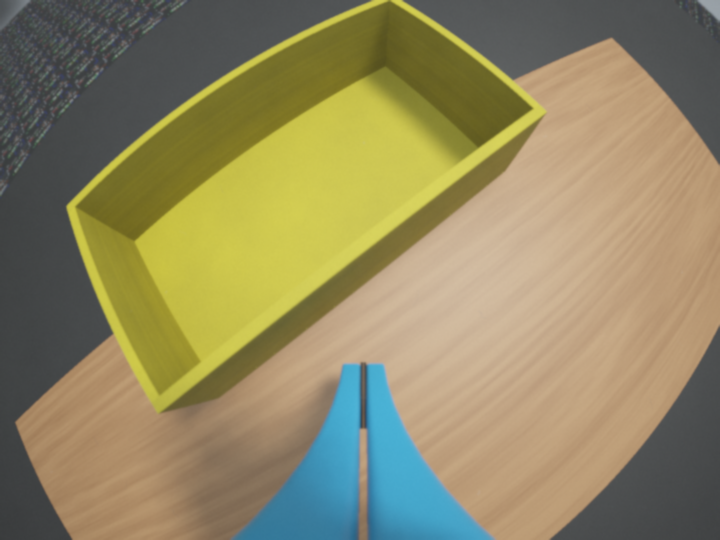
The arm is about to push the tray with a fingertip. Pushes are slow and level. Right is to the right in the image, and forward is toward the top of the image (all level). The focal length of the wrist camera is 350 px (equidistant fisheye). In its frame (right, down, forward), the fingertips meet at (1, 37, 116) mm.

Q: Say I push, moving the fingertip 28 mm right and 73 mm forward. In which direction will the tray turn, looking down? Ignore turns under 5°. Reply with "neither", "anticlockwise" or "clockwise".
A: anticlockwise
